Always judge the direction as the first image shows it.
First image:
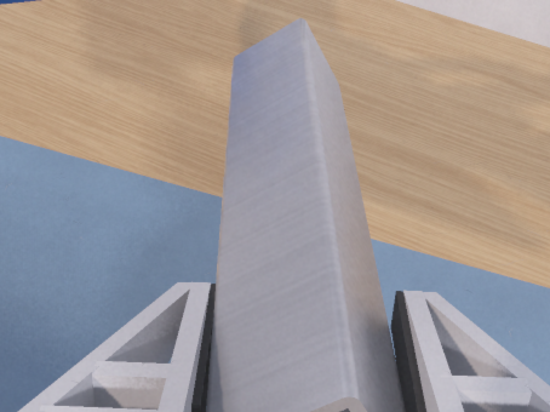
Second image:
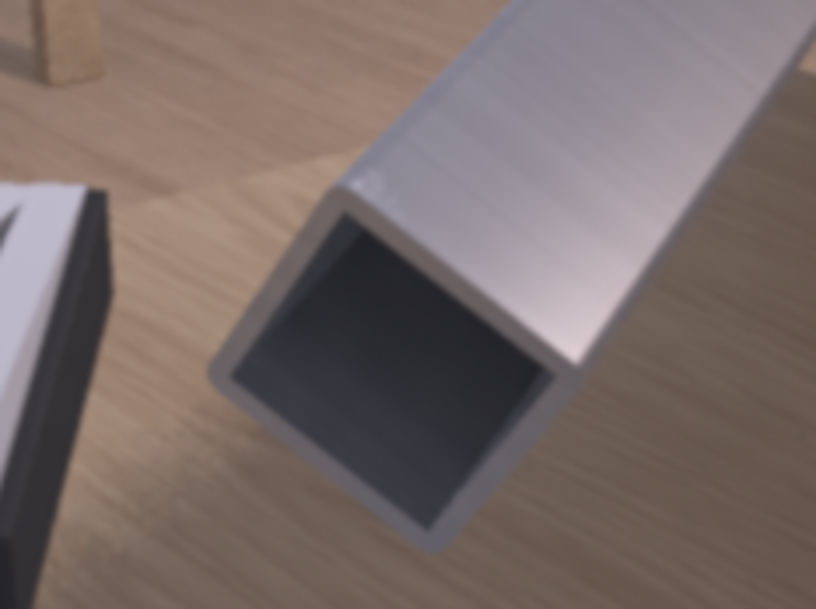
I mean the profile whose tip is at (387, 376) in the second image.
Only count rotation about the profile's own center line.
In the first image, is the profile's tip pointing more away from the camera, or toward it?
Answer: away

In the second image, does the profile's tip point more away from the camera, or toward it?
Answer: toward

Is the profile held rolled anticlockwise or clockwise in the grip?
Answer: anticlockwise

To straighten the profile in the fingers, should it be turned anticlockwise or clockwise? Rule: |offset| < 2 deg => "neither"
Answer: clockwise
